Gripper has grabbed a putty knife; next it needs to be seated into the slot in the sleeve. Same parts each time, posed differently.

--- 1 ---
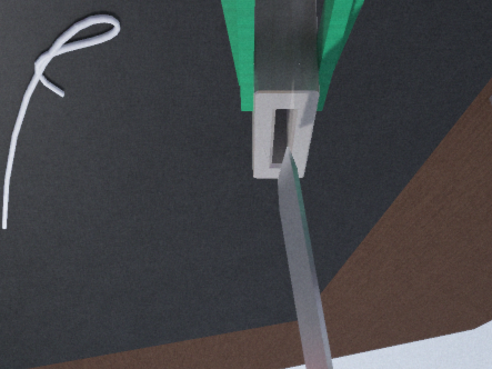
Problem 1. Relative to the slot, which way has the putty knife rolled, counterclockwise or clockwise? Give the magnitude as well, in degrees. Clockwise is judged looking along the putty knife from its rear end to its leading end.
Clockwise, 8 degrees

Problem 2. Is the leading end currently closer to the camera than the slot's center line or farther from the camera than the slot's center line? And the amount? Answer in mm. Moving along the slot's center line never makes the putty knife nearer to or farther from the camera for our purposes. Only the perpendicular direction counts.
Closer, 3.9 mm

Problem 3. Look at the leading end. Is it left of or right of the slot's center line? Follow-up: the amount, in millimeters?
Right, 0.2 mm
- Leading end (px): (283, 164)

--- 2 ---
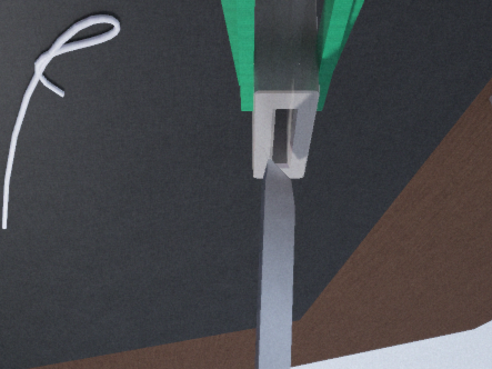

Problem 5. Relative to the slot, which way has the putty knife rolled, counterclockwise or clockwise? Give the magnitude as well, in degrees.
Counterclockwise, 37 degrees

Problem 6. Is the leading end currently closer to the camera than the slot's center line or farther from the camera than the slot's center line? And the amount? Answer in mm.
Farther, 5.1 mm

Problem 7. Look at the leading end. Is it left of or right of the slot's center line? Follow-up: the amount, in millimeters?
Left, 0.7 mm
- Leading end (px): (280, 170)

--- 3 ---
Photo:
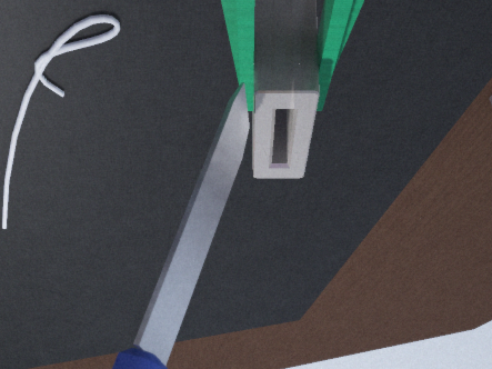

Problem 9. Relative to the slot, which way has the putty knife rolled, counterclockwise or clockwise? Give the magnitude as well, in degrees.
Counterclockwise, 7 degrees

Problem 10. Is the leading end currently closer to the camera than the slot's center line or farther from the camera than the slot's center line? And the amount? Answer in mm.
Closer, 13.6 mm

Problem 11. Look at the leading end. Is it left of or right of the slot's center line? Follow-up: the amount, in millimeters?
Left, 9.5 mm
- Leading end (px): (245, 105)

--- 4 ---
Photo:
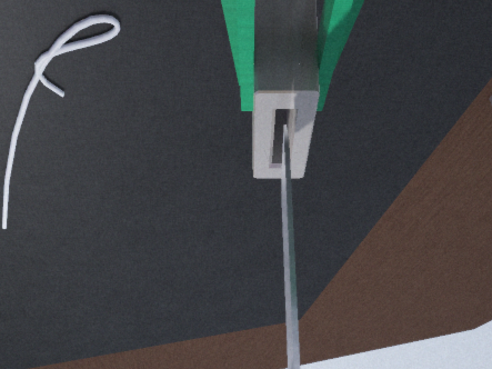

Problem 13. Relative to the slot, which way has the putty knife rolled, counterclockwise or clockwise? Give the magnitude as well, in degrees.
Counterclockwise, 2 degrees

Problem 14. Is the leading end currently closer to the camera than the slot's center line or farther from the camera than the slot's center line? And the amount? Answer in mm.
Closer, 4.8 mm

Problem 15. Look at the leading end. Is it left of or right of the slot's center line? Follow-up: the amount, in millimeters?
Right, 0.5 mm
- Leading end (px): (283, 145)

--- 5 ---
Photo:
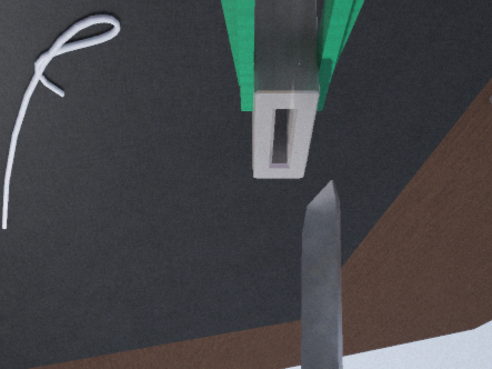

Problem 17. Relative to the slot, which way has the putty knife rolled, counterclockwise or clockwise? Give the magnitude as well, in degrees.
Clockwise, 25 degrees

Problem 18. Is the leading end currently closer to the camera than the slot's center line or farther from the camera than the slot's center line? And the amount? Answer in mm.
Farther, 1.6 mm

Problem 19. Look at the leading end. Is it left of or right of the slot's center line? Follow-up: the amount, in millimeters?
Right, 10.1 mm
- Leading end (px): (319, 193)

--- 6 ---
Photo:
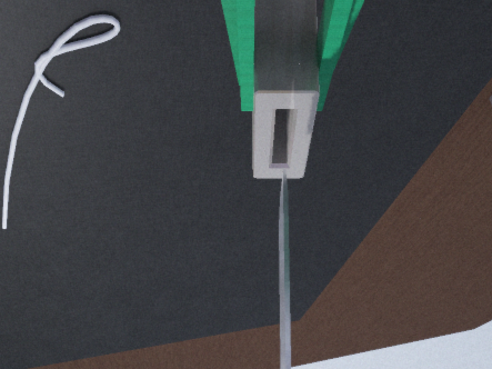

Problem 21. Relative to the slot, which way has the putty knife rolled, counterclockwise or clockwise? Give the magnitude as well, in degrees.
0 degrees

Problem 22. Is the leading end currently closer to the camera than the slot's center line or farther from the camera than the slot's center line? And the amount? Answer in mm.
0.0 mm

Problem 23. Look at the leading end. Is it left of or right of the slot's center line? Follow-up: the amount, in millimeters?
0.0 mm
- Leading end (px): (282, 183)

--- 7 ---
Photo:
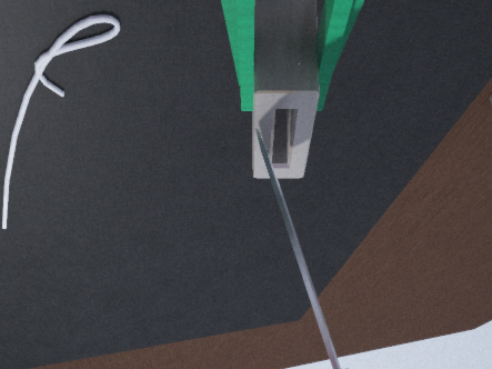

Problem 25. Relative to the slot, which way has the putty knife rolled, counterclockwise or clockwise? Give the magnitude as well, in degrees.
Counterclockwise, 18 degrees

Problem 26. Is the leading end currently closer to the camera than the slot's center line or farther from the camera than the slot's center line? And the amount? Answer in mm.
Closer, 0.7 mm

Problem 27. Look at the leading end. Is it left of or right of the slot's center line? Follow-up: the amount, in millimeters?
Left, 5.6 mm
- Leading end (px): (262, 142)

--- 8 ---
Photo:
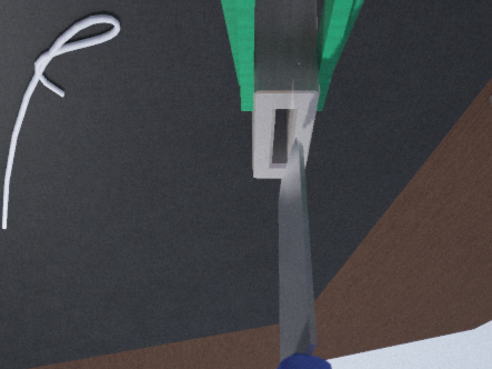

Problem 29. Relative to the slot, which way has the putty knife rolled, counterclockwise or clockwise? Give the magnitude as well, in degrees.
Clockwise, 14 degrees

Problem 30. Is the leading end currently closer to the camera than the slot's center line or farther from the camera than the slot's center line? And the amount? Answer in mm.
Closer, 3.1 mm

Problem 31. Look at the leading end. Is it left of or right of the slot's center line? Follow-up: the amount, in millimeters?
Right, 1.9 mm
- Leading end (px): (289, 159)
